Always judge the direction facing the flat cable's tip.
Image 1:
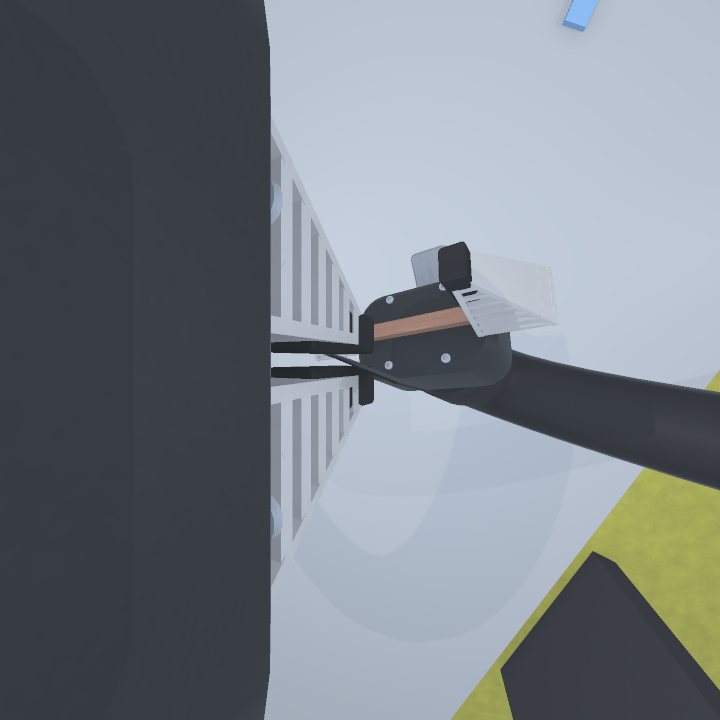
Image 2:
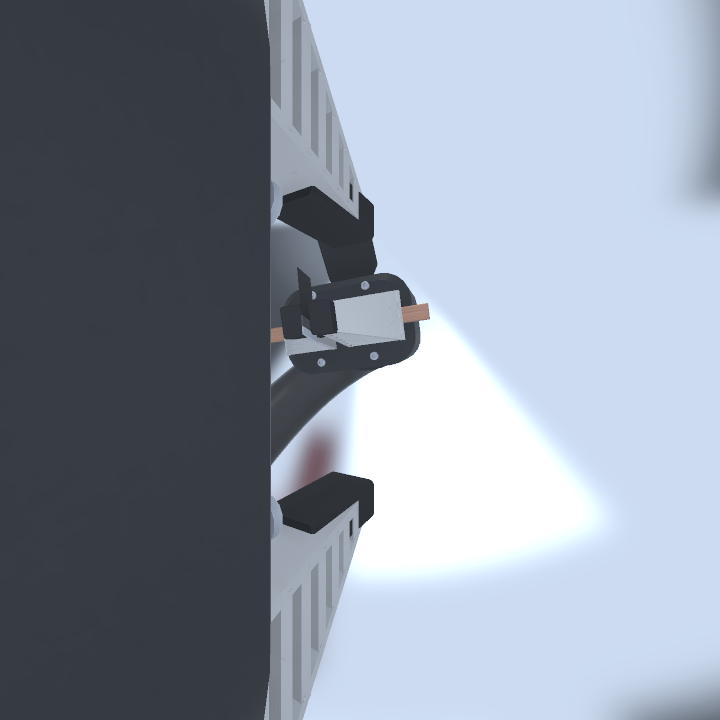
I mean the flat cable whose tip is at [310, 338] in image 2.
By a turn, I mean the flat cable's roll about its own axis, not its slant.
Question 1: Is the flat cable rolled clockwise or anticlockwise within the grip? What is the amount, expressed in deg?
anticlockwise, 14°
